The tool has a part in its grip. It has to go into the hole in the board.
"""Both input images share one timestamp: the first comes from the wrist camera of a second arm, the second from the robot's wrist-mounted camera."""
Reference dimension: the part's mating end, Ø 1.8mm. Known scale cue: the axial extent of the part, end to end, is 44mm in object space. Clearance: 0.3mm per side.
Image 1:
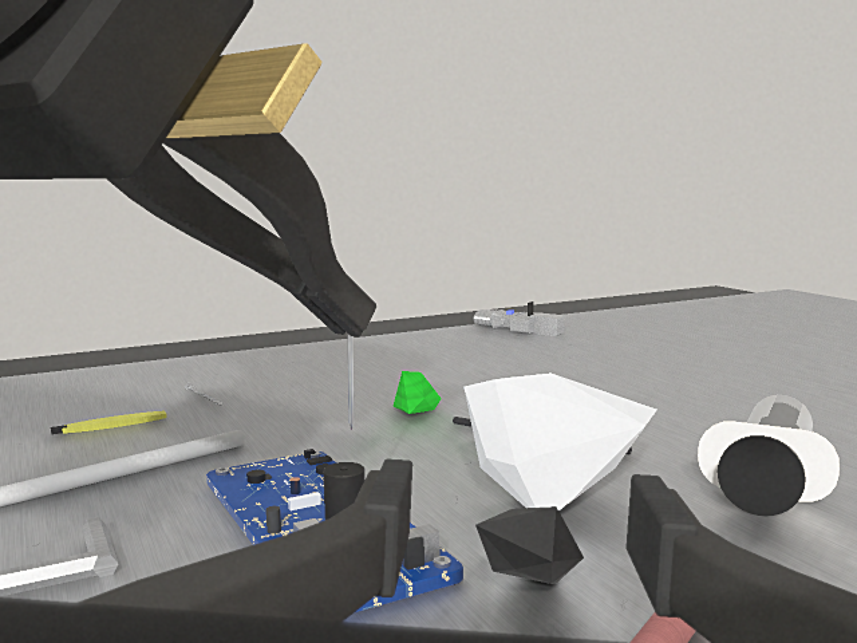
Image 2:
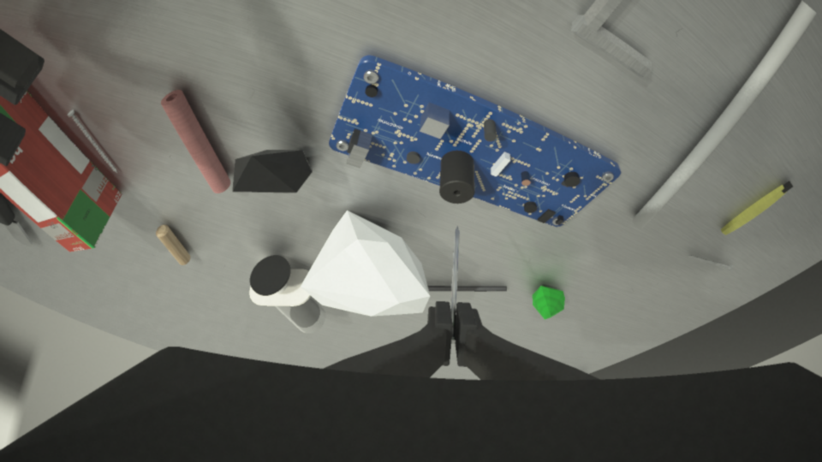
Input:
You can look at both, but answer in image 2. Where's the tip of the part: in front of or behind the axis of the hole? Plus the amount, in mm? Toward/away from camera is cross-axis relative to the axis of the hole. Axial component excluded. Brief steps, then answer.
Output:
Image 2: tip at [457, 225], hole at [457, 193]
Image 1: tip at [351, 430], hole at [343, 468]
Let g be the gap along the axis, d the offset away from image 2's camera, and s the offset to the right in image 2
s ≈ 0.4 mm
In image 2 it looks 11.8 mm out along the axis: 0.76 g + 0.65 d = 11.8
In image 1 it looks 2.9 mm across the axis (right is positive): 0.66 d - 0.75 s = 2.9
Solving: g = 11.4 mm, d = 4.8 mm
Answer: 4.8 mm behind

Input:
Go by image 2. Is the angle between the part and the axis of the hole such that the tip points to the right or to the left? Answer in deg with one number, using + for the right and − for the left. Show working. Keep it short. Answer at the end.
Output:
Tip at [457, 225]
30 mm back along its center line: [453, 300]
If it were straight, that would be at [455, 300]
The difference has a component of 1.9 px to the left
At about 3.06 px/mm, that's 1.9 / 3.06 = 0.6 mm
Its rear end leans asin(0.6 / 30) = 1° that way, so its tip points to the right
Answer: 1
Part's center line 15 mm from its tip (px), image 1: [350, 384]
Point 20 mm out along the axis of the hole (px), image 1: [341, 408]
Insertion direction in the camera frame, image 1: [0.02, 0.98, 0.19]
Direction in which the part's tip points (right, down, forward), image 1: [-0.01, 0.98, 0.20]
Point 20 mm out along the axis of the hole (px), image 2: [456, 237]
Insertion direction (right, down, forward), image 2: [0.08, -0.81, 0.57]
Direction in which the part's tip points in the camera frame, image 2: [0.10, -0.82, 0.57]
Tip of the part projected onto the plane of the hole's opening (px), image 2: [457, 201]
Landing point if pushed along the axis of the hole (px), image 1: [352, 464]
